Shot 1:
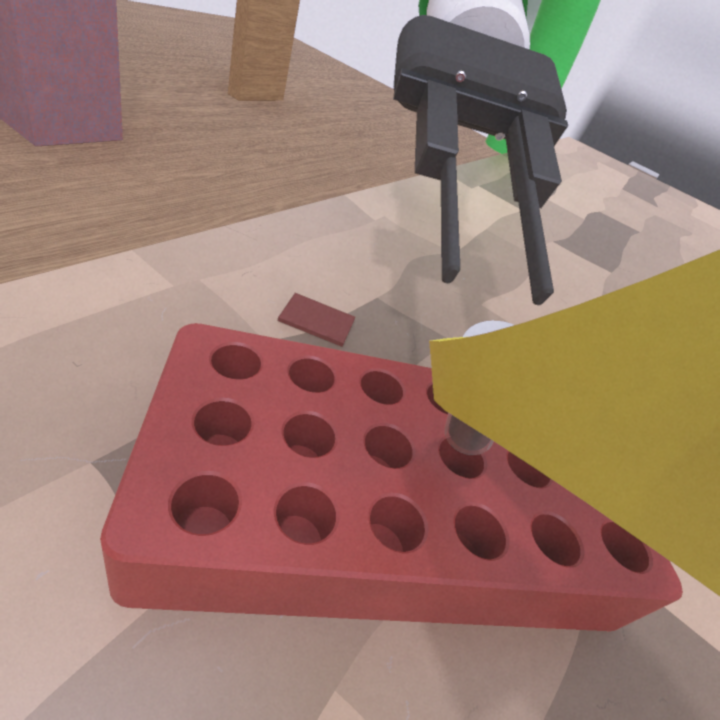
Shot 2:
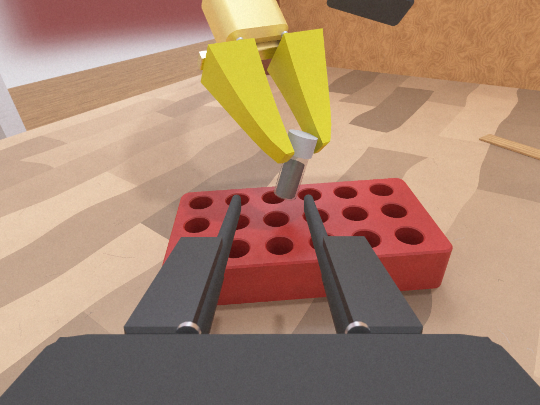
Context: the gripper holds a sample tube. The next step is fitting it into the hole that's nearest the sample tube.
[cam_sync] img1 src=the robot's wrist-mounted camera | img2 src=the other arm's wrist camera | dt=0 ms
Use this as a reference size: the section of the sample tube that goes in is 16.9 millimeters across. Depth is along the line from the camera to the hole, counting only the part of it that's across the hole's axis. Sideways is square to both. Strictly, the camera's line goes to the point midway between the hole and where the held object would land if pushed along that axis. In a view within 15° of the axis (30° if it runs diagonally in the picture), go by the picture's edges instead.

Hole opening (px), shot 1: (462, 455)
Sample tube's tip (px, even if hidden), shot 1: (468, 433)
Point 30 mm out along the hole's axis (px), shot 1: (502, 404)
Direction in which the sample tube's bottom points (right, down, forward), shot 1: [0.01, 0.61, 0.79]
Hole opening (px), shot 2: (276, 218)
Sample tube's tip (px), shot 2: (284, 195)
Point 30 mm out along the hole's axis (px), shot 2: (274, 183)
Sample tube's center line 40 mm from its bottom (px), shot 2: (300, 142)
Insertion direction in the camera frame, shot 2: [0.05, 0.83, 0.56]
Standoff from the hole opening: 1.7 cm
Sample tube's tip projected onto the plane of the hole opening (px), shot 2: (285, 214)
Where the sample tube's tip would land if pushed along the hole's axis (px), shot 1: (447, 461)
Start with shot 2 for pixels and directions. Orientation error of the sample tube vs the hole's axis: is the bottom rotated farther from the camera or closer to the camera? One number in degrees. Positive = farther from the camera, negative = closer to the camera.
-10.4
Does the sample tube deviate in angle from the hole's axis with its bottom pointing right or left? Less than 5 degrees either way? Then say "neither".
Left
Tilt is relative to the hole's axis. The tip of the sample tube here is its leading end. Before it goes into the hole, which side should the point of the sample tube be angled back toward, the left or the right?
It should be angled back toward the right.
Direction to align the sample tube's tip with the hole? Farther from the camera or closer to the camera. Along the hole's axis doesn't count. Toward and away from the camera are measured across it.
Closer
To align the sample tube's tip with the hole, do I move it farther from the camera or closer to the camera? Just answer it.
Closer
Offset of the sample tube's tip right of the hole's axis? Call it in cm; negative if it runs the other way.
0.7
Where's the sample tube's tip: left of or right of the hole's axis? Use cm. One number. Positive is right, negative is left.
0.7
